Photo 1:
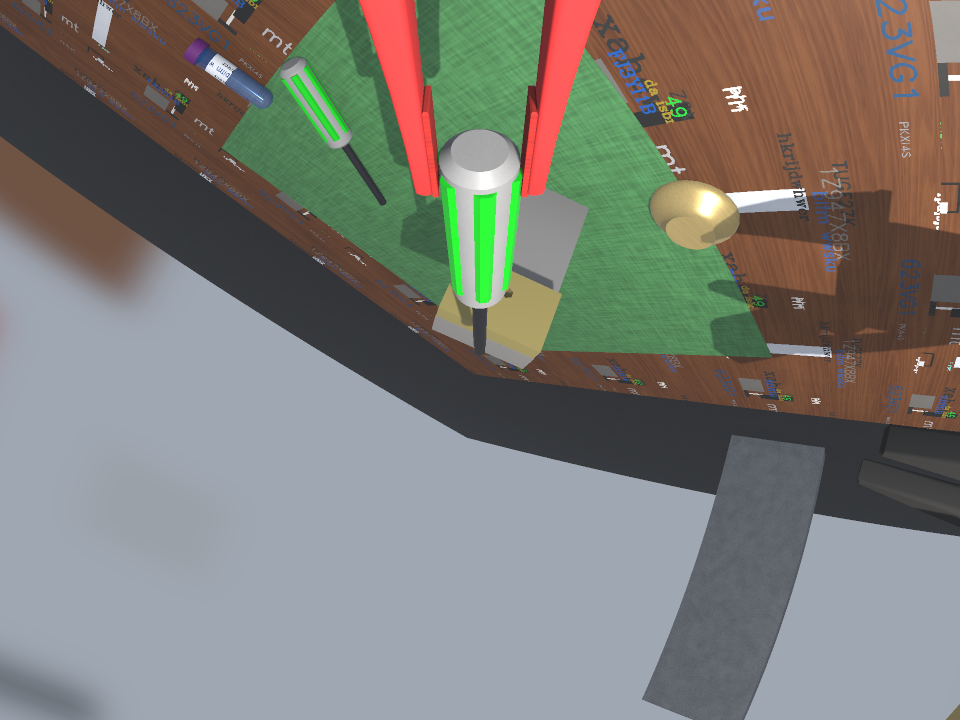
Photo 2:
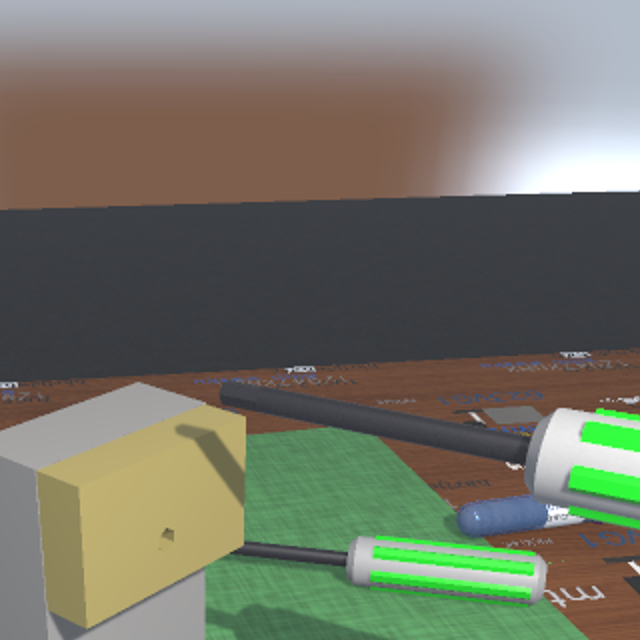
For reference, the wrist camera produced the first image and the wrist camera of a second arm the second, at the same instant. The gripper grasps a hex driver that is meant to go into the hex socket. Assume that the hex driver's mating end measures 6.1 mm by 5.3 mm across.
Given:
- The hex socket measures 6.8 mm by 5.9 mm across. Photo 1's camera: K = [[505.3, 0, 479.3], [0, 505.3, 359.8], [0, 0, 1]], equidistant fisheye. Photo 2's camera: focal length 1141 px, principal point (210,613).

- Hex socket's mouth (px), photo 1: (507,292)
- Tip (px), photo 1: (479,350)
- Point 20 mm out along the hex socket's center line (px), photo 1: (516,279)
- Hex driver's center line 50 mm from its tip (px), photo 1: (479,312)
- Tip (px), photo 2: (224,392)
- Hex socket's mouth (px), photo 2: (166,539)
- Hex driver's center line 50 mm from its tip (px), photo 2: (425,431)
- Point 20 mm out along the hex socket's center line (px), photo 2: (225,563)
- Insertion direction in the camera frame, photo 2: [-0.76, -0.33, 0.56]
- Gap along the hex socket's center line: 16.5 mm
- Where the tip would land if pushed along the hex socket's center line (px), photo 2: (172,377)
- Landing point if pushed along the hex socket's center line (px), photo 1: (474,358)
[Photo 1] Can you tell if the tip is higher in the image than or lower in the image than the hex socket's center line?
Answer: Lower
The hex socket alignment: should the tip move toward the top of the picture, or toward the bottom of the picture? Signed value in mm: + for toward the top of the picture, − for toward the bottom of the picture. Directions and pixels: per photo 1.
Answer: 38.8
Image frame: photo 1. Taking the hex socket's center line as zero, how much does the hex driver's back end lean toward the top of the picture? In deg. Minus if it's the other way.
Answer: 3.6
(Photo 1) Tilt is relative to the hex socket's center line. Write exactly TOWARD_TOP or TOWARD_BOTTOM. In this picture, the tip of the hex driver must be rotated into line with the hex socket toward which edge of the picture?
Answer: TOWARD_TOP
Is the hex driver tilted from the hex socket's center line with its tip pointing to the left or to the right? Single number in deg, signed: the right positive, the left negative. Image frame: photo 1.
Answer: 9.9
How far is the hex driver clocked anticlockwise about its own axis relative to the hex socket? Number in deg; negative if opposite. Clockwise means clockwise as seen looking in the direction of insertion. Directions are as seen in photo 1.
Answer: 21.6
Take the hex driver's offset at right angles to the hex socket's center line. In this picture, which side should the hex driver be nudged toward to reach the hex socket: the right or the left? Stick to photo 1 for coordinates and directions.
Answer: It should be nudged toward the right.
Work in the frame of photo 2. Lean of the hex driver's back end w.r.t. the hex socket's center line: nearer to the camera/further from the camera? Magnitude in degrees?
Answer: Further, 9.0 deg
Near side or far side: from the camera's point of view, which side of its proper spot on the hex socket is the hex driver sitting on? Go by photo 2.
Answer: Near side
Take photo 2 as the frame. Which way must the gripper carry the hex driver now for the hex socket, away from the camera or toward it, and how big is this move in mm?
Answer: Away from the camera, 18.8 mm.
